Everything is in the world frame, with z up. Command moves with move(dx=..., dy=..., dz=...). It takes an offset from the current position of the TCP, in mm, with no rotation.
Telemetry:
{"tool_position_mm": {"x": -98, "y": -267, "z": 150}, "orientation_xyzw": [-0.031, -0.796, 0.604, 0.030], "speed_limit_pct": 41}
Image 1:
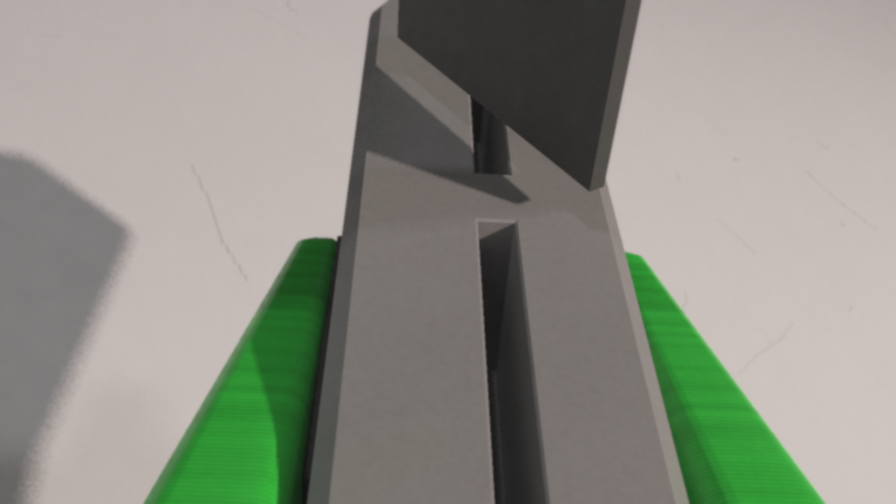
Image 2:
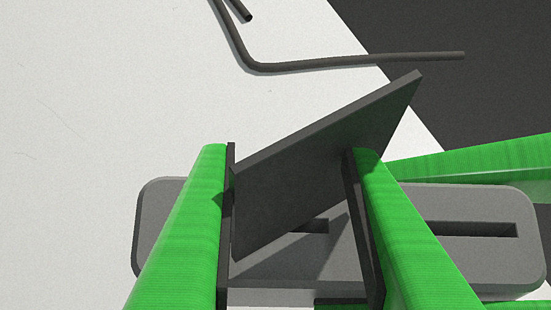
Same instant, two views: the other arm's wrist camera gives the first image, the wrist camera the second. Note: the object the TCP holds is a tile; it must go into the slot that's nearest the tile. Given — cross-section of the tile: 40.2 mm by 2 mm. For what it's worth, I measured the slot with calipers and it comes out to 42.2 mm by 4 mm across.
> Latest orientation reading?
[-0.031, -0.796, 0.604, 0.030]
